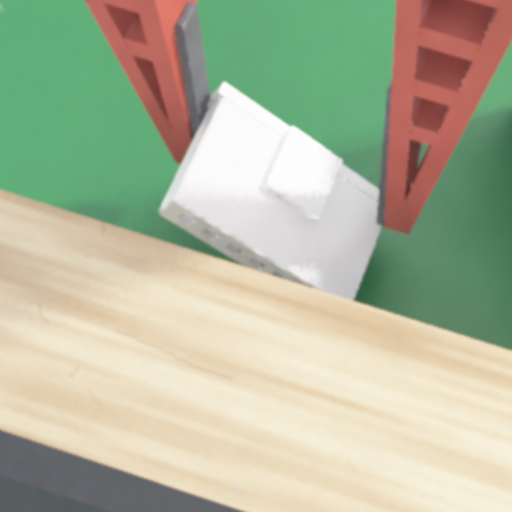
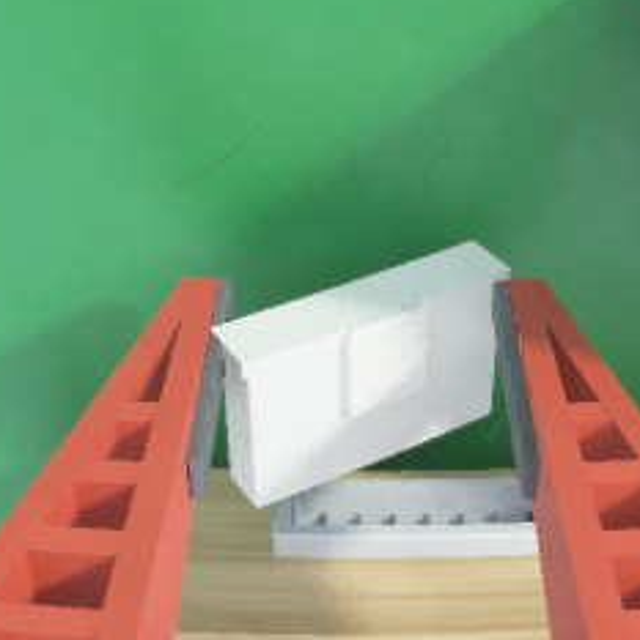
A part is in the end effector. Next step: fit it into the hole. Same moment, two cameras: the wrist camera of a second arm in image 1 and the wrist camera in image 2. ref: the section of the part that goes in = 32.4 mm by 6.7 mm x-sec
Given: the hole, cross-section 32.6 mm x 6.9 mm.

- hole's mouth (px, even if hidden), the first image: [281, 320]
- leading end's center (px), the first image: [256, 263]
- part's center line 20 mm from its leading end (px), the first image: [300, 160]
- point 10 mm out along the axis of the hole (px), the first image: [304, 266]
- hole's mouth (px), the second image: [427, 506]
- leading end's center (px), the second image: [365, 445]
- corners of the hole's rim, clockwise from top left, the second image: [293, 487], [557, 484], [565, 521], [290, 525]
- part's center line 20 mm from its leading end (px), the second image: [365, 310]
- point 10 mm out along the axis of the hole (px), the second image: [429, 443]
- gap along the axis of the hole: 8.7 mm
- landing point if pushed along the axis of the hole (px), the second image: [365, 499]
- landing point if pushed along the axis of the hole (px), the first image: [235, 309]

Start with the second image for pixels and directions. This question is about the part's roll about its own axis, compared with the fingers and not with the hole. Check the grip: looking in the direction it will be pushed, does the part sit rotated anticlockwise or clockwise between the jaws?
It sits rotated anticlockwise between the jaws.

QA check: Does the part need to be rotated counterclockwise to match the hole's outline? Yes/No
No

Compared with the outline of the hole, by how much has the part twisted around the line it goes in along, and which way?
Anticlockwise, 32°.

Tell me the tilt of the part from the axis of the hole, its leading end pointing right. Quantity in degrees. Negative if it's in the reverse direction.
0

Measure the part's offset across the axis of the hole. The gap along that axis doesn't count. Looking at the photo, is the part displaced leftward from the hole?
Yes

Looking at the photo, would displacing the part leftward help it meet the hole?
No

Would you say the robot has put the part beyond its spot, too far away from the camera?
Yes

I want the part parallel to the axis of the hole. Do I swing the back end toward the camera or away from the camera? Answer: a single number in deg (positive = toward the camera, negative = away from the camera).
-2

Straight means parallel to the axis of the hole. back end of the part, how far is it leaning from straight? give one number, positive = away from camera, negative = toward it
-2°
